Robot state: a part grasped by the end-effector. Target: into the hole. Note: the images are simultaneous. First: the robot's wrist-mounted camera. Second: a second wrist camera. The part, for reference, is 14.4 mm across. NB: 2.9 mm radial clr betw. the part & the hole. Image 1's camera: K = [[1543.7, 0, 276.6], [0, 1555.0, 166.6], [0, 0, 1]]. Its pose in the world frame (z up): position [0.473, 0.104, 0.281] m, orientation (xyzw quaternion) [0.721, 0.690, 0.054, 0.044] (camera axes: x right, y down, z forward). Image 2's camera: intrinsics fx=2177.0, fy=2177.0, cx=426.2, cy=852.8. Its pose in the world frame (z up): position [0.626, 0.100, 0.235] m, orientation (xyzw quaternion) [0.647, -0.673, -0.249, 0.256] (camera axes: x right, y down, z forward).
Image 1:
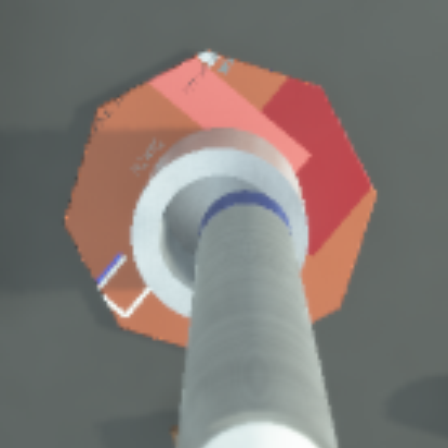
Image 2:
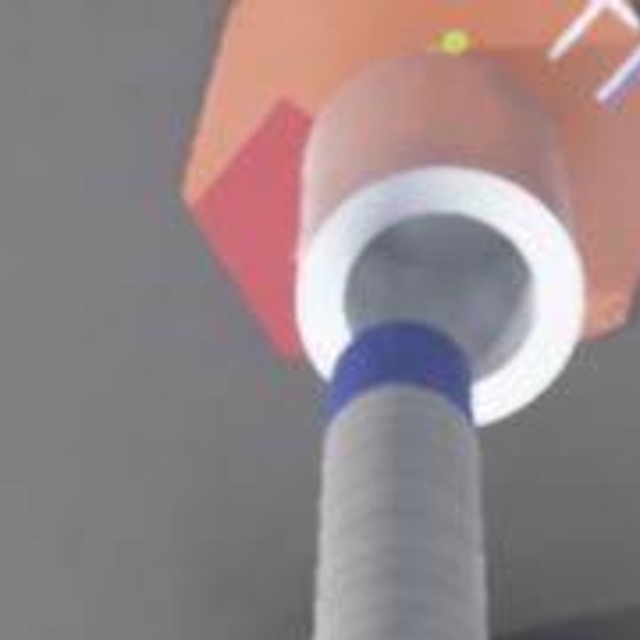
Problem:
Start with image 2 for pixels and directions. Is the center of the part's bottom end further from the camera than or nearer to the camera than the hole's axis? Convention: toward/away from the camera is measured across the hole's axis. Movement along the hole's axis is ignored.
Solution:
further
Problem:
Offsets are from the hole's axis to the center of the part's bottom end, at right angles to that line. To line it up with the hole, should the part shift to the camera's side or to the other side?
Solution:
the camera's side
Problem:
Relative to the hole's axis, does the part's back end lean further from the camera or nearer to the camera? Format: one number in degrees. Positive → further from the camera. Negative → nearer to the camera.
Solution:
0
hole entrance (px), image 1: (220, 236)
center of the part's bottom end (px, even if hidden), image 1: (244, 234)
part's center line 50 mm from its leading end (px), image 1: (248, 309)
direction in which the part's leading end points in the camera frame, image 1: [-0.03, -0.14, 0.99]
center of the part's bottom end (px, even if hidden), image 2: (401, 381)
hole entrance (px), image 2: (440, 304)
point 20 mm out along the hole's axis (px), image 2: (445, 404)
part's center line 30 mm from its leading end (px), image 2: (401, 551)
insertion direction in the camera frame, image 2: [-0.02, -0.67, 0.74]
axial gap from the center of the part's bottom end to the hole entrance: 12 mm
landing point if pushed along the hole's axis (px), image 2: (399, 325)
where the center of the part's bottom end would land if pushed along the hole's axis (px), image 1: (245, 222)
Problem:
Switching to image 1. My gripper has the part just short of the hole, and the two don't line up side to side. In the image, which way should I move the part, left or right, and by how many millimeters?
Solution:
Left, 4 mm
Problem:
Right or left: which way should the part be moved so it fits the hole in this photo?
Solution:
left
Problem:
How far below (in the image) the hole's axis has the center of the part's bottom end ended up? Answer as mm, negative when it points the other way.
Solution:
-2
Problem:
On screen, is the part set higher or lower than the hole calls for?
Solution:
higher
